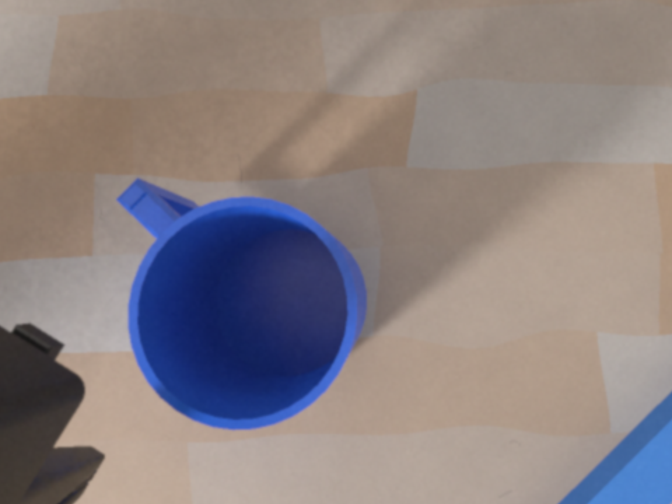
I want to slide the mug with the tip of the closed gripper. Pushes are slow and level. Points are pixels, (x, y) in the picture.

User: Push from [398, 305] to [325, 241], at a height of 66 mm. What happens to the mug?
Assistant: It slides, and turns counterclockwise by about 25° (seen from above).
